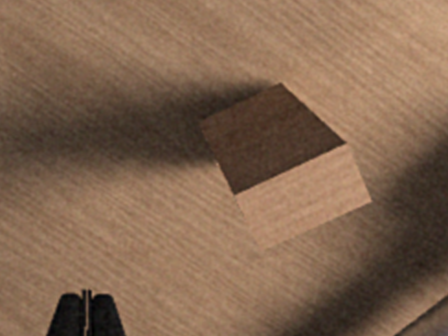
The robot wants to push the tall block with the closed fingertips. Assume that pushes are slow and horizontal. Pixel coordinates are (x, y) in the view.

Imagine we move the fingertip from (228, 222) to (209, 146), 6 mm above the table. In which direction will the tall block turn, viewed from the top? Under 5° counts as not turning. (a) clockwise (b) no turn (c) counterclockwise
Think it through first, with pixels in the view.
In the view, it goes mostly up.
The center of mass is at (272, 156). Projected to the push's height, it's at (252, 129).
The push's line passes left of the center of mass.
Pushing up, left of the center of mass, turns it clockwise.
Answer: a
